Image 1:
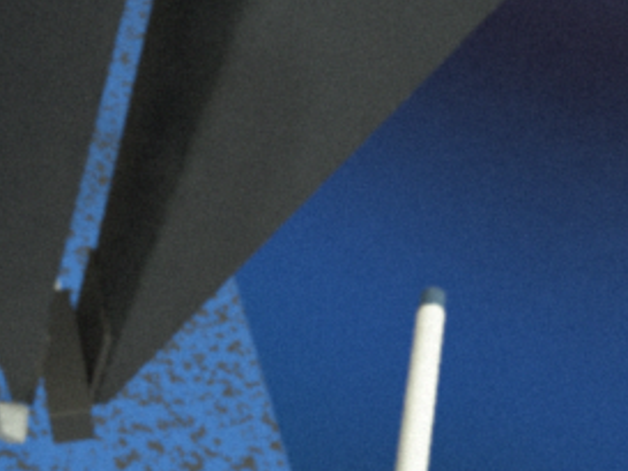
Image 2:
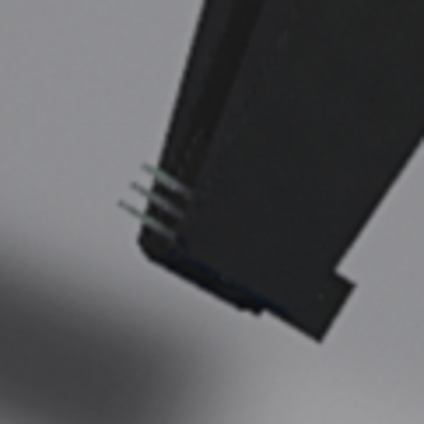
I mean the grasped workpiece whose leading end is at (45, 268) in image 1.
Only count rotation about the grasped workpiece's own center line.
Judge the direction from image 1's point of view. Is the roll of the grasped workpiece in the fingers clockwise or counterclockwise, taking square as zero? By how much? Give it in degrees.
13 degrees counterclockwise

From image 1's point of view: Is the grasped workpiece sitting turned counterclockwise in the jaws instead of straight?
yes

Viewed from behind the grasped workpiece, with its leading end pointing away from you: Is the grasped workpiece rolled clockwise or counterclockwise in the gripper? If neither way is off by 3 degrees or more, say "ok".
counterclockwise

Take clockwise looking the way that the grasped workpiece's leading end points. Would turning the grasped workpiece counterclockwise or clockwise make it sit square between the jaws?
clockwise
